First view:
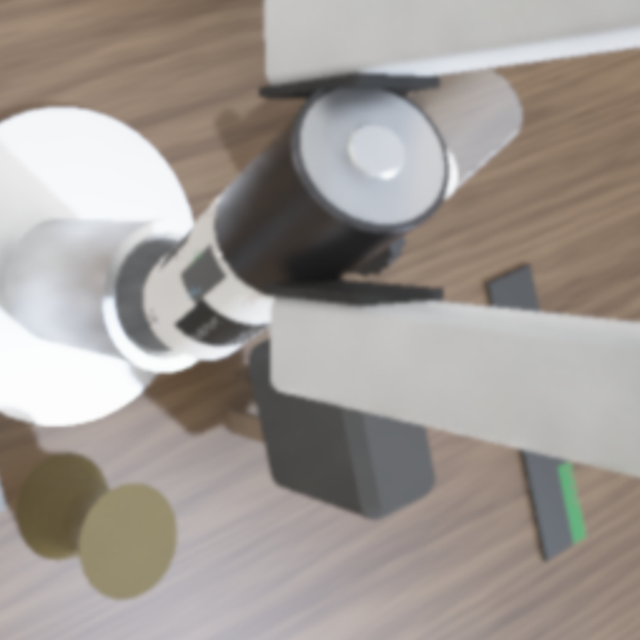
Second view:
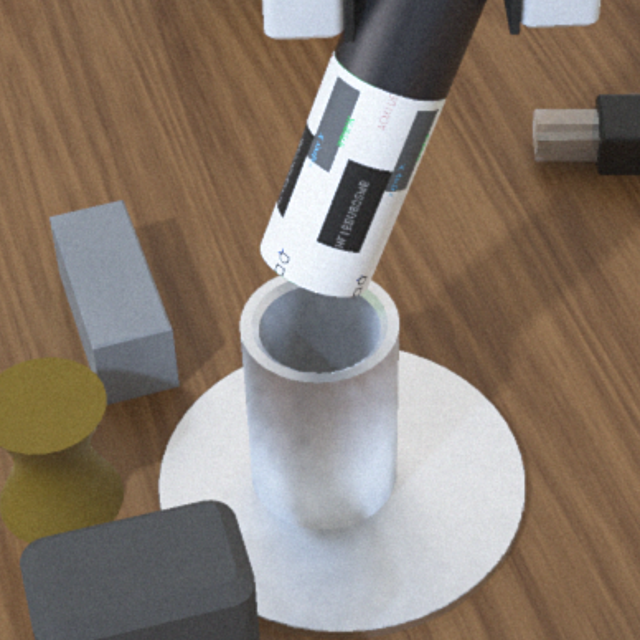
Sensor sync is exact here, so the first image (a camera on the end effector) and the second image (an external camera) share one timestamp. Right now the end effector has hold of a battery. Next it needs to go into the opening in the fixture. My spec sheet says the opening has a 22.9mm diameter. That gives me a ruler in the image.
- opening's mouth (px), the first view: [167, 295]
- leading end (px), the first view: [197, 304]
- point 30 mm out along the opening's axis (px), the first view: [267, 309]
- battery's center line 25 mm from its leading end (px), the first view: [245, 263]
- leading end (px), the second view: [314, 266]
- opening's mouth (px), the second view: [319, 323]
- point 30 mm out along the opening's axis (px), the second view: [315, 203]
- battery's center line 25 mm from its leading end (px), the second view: [361, 146]
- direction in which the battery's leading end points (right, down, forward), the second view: [-0.33, 0.82, 0.47]
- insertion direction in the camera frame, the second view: [0.03, 0.68, 0.73]
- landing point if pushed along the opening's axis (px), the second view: [315, 315]
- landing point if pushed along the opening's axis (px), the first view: [159, 299]
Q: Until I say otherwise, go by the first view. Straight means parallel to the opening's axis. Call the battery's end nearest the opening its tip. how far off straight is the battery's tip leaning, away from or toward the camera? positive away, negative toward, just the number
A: +20°
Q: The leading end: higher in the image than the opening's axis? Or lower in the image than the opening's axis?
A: lower
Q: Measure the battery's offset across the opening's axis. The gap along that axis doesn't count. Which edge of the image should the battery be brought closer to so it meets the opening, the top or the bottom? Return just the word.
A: top
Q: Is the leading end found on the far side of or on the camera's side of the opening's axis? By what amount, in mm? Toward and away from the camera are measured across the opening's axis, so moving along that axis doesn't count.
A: 2.0 mm to the camera's side
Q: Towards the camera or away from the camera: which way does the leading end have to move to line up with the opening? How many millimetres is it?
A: 2.0 mm away
